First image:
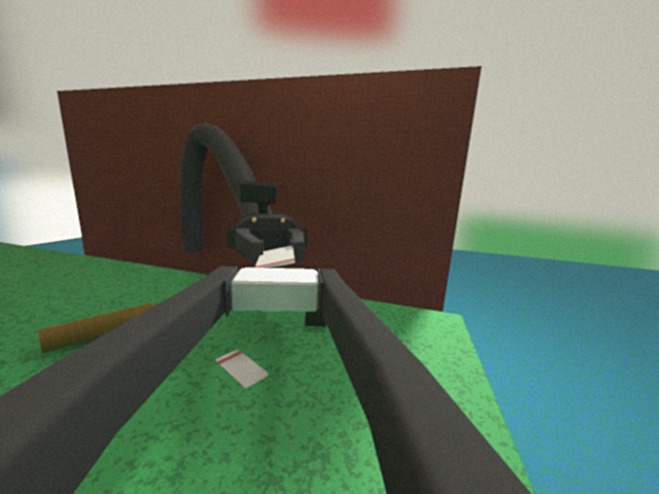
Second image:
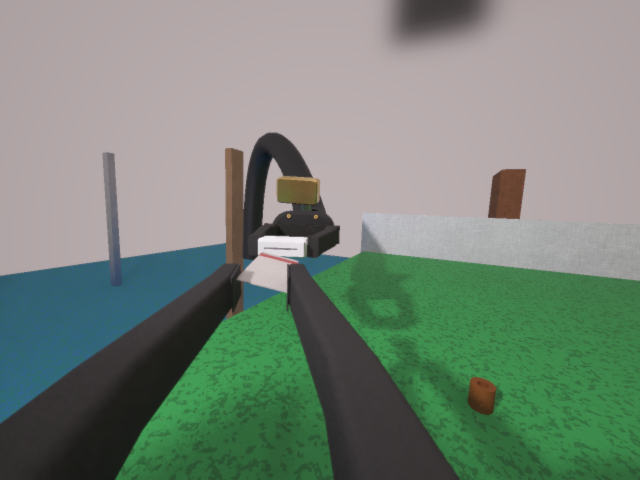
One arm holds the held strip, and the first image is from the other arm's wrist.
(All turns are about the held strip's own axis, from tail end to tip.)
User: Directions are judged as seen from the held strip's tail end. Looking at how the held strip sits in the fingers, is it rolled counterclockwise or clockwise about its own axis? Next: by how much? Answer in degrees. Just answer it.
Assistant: clockwise, 13°
